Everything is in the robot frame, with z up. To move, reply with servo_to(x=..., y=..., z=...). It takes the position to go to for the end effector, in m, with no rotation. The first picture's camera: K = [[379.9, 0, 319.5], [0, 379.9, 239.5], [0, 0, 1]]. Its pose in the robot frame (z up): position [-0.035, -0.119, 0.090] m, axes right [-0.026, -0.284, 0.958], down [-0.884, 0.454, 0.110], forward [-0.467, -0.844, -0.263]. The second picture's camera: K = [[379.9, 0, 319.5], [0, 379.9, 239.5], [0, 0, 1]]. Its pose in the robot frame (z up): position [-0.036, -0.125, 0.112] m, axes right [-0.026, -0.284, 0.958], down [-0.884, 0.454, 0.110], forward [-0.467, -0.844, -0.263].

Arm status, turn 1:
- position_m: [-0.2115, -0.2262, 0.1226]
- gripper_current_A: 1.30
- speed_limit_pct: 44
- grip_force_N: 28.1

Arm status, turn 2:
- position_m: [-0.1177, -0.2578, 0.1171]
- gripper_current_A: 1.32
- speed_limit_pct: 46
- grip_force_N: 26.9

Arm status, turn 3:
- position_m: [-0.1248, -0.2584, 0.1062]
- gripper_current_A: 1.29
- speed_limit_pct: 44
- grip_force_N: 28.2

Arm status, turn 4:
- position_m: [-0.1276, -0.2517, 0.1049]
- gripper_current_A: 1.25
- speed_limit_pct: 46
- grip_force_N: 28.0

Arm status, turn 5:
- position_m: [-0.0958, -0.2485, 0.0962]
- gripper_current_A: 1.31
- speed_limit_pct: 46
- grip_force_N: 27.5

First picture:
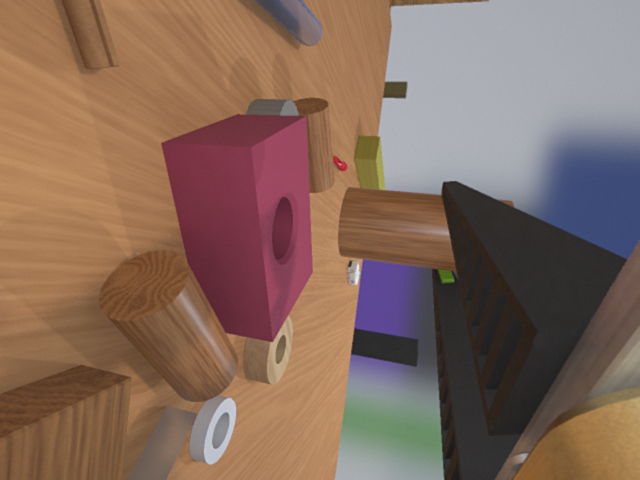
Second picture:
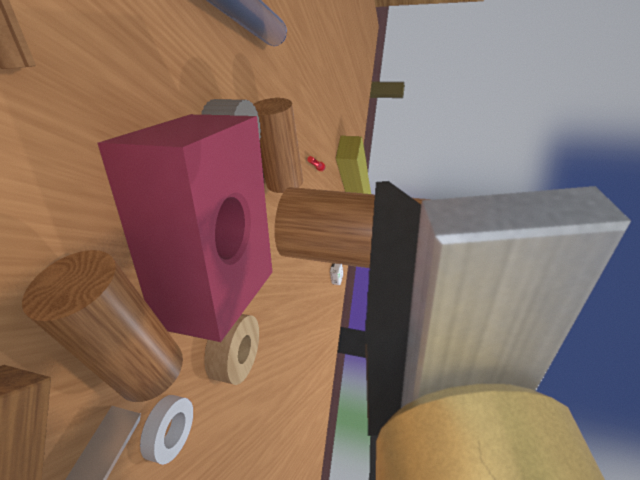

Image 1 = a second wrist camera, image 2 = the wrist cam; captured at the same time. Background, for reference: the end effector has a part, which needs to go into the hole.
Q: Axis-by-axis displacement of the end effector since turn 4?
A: [0.0318, 0.0032, -0.0087]
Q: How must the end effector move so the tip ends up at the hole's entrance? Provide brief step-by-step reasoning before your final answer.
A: Now at [-0.0958, -0.2485, 0.0962]
Move by [-0.0095, -0.0072, -0.0276]
x: -0.0958 - 0.0095 = -0.1053
y: -0.2485 - 0.0072 = -0.2557
z: 0.0962 - 0.0276 = 0.0686
So: servo_to(x=-0.1053, y=-0.2557, z=0.0686)
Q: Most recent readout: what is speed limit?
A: 46%
